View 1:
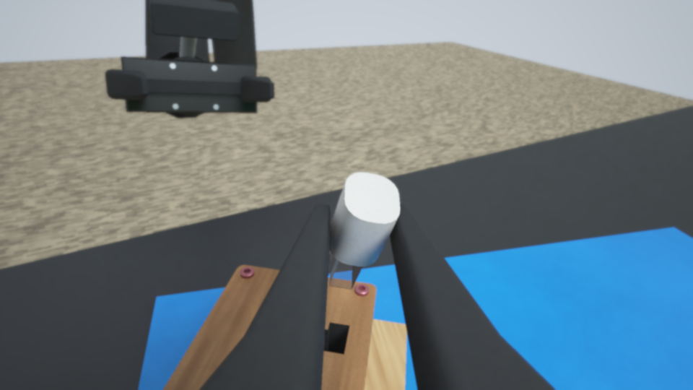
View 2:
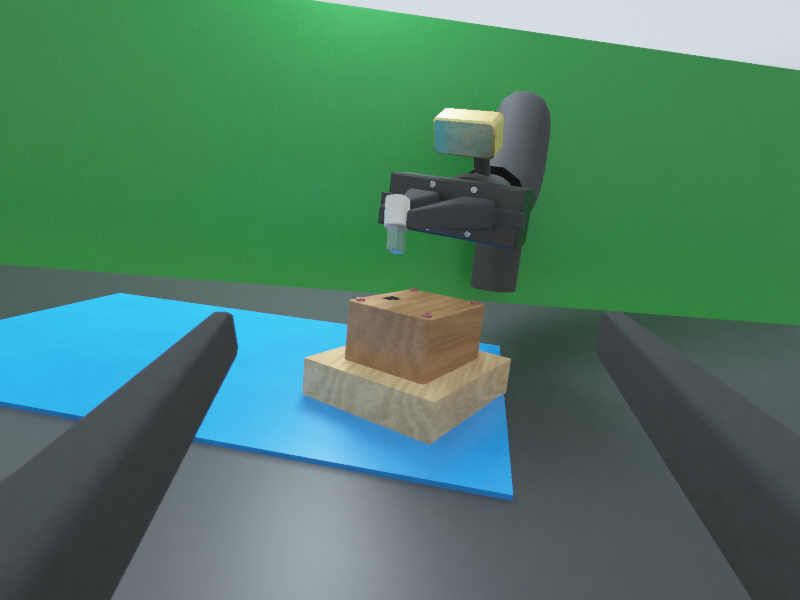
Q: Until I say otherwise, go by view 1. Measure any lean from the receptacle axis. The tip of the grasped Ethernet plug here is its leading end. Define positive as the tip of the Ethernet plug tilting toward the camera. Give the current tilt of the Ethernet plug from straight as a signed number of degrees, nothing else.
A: -17
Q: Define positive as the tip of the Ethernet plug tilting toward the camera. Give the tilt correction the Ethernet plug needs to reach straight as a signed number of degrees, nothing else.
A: 17
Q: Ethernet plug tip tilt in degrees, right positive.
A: -11
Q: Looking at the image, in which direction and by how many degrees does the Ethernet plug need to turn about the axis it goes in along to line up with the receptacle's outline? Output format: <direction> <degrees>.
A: clockwise 10
